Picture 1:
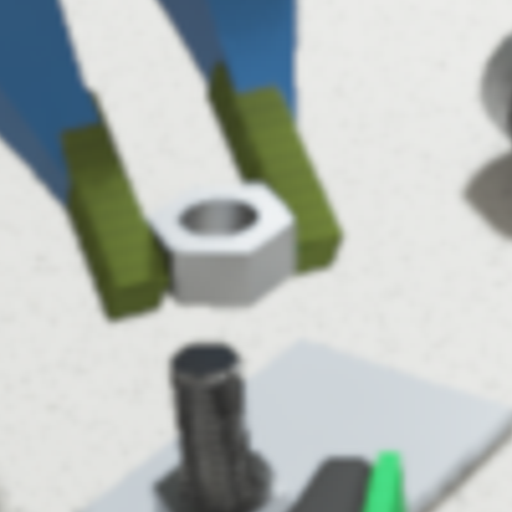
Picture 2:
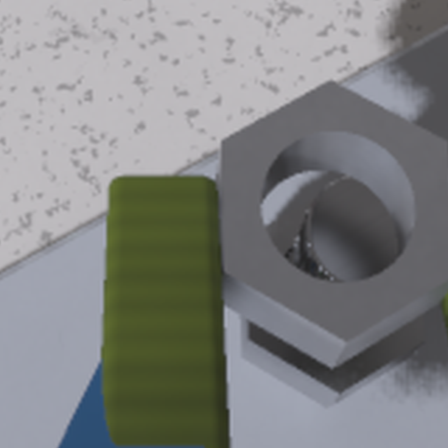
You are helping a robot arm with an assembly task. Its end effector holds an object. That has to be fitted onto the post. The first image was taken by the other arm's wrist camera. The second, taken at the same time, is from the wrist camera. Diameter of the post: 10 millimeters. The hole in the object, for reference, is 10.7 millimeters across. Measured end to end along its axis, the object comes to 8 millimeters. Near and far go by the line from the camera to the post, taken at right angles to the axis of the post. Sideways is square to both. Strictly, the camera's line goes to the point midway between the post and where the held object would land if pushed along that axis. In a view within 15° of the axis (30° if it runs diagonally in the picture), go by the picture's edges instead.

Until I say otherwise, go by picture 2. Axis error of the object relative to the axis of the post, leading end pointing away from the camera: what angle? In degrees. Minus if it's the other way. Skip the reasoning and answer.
-0.8
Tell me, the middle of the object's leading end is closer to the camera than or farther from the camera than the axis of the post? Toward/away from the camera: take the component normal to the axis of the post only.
closer
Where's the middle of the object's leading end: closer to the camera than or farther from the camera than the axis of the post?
closer
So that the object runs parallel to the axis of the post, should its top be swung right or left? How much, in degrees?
right, 1.7 deg
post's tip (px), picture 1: [204, 358]
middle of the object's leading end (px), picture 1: [223, 276]
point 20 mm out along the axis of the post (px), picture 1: [190, 219]
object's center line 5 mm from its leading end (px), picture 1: [221, 242]
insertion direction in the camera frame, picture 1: [-0.03, 0.86, 0.51]
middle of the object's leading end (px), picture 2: [325, 240]
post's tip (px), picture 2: [366, 230]
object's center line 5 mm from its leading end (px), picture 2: [332, 220]
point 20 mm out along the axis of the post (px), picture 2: [410, 153]
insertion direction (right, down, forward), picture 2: [-0.03, 0.49, 0.87]
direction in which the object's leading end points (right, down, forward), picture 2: [-0.01, 0.51, 0.86]
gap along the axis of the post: 9.1 mm
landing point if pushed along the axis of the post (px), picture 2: [310, 269]
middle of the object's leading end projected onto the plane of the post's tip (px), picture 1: [228, 337]
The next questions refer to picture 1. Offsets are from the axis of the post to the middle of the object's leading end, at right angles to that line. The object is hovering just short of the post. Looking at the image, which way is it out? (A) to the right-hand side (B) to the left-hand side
A
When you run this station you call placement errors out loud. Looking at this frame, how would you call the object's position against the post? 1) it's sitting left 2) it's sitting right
2
